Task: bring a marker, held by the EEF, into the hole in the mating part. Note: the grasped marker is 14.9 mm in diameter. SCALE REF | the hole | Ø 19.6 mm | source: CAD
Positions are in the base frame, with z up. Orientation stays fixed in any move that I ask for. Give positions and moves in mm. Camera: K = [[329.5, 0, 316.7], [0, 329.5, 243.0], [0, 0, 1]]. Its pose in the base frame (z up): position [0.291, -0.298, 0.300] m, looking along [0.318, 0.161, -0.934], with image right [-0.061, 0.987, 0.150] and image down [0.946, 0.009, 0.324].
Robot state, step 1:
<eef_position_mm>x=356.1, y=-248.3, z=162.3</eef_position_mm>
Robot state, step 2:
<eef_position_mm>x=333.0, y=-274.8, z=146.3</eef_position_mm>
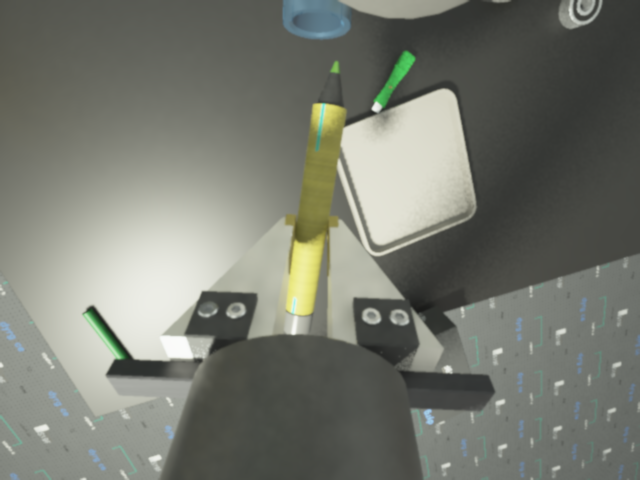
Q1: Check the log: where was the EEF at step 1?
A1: x=356.1, y=-248.3, z=162.3

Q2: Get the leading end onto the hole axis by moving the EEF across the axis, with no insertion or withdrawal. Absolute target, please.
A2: x=332.4, y=-284.6, z=151.1

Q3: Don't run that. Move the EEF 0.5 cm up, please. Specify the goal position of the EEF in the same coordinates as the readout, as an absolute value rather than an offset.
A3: x=333.0, y=-274.8, z=151.3
